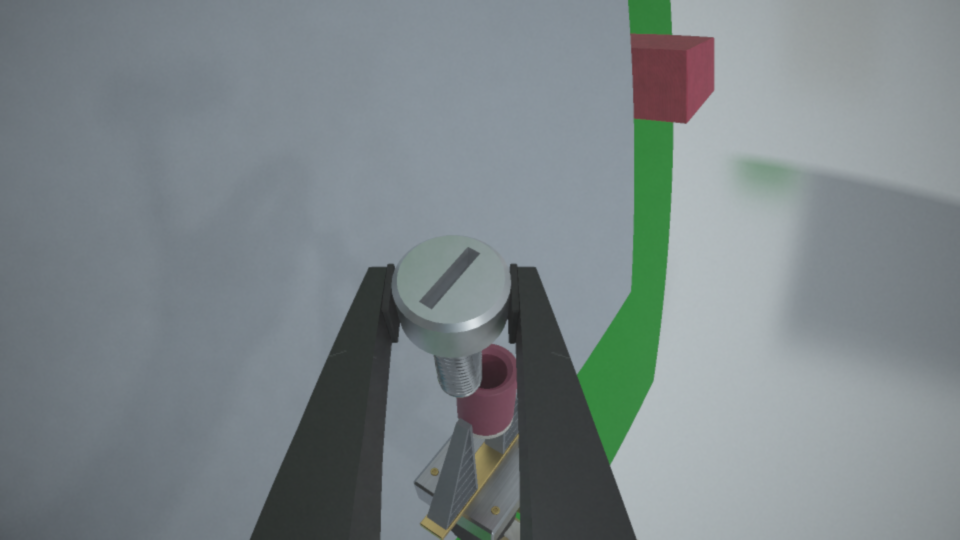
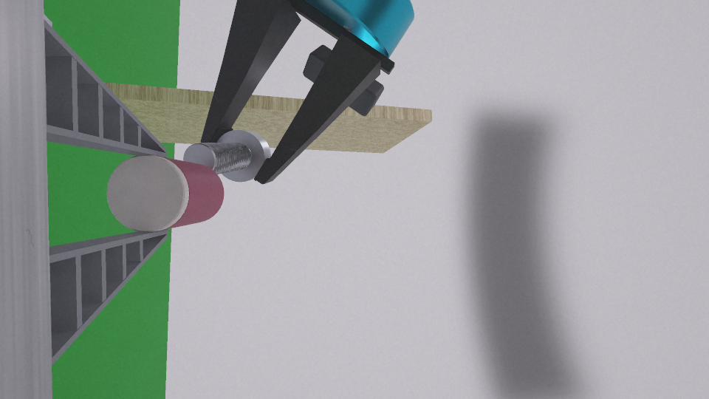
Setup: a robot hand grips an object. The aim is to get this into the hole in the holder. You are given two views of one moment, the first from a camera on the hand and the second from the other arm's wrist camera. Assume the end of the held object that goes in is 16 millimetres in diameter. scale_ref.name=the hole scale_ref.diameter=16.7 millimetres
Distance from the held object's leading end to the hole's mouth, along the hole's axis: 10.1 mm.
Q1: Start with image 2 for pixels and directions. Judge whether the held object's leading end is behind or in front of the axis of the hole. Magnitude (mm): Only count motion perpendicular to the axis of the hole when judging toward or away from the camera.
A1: Behind, 3.6 mm
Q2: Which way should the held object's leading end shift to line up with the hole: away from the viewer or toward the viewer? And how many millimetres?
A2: Toward, 3.6 mm
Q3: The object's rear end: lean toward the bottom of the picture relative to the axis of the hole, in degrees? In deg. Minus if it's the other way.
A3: -8
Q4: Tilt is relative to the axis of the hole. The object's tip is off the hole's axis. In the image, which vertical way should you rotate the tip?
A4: Up
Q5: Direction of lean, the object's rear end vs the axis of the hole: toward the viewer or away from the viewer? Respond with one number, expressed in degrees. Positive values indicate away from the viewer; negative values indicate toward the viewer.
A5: -4
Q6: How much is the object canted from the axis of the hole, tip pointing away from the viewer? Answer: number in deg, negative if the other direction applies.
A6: 4
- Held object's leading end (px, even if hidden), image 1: (459, 378)
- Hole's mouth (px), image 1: (486, 368)
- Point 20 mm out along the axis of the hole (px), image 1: (487, 337)
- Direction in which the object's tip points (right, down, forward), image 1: [0.00, 0.60, 0.80]
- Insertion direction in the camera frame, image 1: [-0.01, 0.72, 0.70]
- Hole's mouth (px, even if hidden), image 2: (194, 193)
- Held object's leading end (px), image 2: (199, 160)
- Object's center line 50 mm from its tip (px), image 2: (240, 156)
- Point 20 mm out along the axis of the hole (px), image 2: (211, 193)
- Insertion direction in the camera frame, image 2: [0.02, 0.02, -1.00]
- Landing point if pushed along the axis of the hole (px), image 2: (189, 158)
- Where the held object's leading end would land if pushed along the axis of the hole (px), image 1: (460, 392)
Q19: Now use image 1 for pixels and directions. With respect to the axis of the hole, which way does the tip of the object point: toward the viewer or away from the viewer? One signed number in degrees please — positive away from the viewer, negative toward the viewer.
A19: 9
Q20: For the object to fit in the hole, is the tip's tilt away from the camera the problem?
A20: Yes
